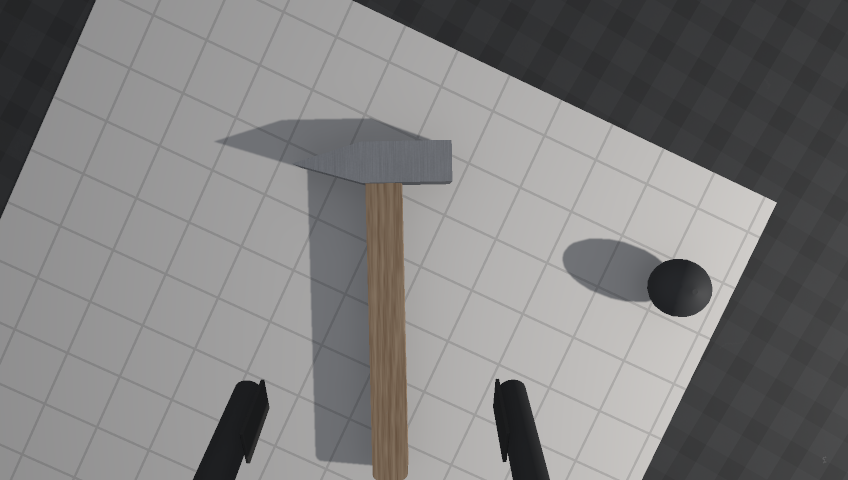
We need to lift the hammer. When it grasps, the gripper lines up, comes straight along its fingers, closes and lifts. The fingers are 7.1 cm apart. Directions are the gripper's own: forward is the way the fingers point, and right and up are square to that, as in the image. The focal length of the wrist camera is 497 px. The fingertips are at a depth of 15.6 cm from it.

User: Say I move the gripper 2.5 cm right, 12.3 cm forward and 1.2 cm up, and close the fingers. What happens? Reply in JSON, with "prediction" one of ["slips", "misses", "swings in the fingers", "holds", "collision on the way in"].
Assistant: {"prediction": "collision on the way in"}

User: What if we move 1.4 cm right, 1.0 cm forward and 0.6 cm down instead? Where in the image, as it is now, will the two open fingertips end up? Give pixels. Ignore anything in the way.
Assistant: (318, 384) and (528, 384)

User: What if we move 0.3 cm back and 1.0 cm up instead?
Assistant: (259, 377) and (497, 376)

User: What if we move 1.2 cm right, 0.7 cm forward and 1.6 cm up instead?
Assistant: (304, 337) and (532, 337)

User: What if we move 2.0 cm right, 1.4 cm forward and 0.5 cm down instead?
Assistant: (340, 372) and (546, 372)

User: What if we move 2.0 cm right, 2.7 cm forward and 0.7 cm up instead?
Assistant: (342, 322) and (542, 322)

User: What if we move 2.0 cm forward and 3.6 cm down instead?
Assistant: (294, 426) and (480, 425)

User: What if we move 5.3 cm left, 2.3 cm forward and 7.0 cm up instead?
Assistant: (73, 153) and (319, 154)

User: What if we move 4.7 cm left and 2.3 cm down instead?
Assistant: (134, 445) and (348, 444)
